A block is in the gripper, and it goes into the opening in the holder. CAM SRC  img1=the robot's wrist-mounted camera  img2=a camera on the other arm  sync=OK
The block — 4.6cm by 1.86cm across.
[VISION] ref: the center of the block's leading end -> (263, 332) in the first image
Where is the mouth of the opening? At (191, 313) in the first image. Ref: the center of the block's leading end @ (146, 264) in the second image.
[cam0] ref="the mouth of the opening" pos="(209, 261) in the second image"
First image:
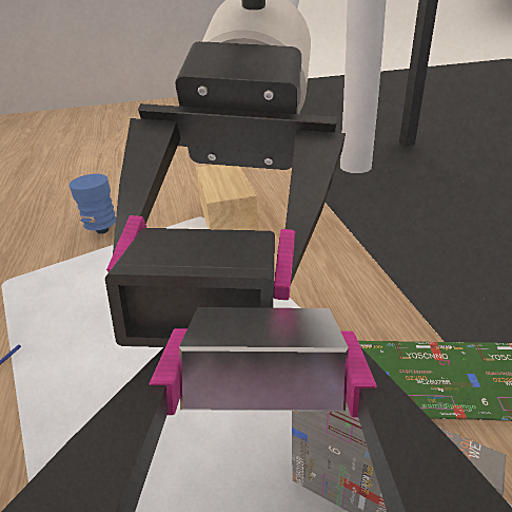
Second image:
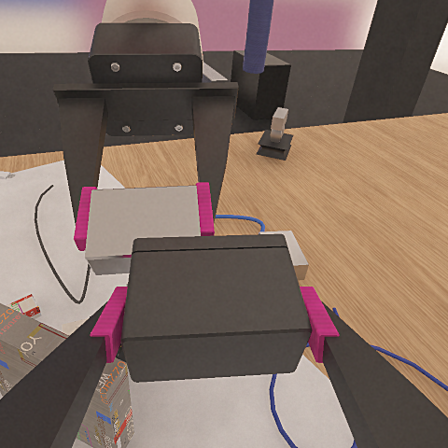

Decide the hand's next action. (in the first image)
Tilt the block's rear end 16.0 degrees to the far side, pivoting on its leading end. Move the block 26.4 mm left. Then guide it straight in.

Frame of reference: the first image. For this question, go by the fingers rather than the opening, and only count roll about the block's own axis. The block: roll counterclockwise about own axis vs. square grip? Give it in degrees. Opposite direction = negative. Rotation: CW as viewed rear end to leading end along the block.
0.0

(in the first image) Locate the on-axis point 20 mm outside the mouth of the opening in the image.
(178, 352)

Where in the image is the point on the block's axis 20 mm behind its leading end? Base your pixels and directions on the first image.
(263, 358)

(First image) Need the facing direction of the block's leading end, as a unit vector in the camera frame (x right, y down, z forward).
[-0.01, -0.14, 0.99]

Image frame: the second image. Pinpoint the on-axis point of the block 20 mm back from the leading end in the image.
(146, 222)

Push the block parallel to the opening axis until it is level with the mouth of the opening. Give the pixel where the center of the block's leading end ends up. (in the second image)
(145, 270)

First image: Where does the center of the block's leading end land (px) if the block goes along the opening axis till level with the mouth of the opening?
(263, 326)

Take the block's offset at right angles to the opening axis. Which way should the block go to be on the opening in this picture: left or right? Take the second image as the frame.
right

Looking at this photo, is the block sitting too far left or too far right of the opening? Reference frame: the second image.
It's sitting too far left.

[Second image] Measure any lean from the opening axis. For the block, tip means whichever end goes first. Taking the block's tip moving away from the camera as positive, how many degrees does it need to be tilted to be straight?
-15.8°

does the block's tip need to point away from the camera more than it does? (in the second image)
no
